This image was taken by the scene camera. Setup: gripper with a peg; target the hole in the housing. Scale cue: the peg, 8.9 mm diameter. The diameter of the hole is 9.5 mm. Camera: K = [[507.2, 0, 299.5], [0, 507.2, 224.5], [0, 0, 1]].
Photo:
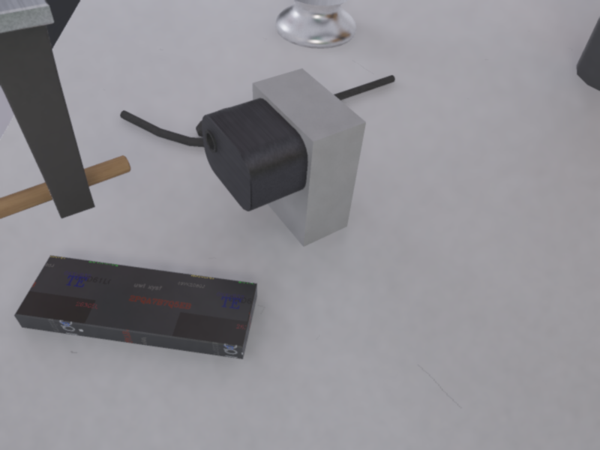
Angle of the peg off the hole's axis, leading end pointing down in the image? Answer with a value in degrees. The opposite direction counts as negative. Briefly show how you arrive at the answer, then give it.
Leading end at [127, 163]
50 mm back along its center line: [24, 199]
If it were straight, that would be at [23, 197]
The difference has a component of 2.5 px down in the image
At about 2.22 px/mm, that's 2.5 / 2.22 = 1.1 mm
Its rear end leans asin(1.1 / 50) = 1° that way, so its leading end points up in the image
Final answer: -1
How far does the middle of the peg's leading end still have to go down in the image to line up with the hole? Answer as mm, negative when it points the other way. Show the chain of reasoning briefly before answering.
Leading end at [127, 163], hole at [209, 141]
Gap along the axis ≈ 44.4 mm
Pushed straight in, it lands at [207, 136]
Its miss has a component of 5.6 px up in the image
Scale that way ≈ 1.89 px/mm
Offset = 5.6 / 1.89 = 3.0 mm
Final answer: +3.0
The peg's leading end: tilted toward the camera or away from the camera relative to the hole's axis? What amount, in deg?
away, 1°
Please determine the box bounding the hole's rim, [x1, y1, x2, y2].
[206, 133, 213, 150]
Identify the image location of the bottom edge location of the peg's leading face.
[130, 169]
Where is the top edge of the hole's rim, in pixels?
[206, 133]
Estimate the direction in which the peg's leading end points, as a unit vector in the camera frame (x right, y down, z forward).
[0.82, -0.39, 0.42]
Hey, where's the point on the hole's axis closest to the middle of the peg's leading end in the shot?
[130, 168]
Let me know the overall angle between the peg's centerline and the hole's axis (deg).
2°
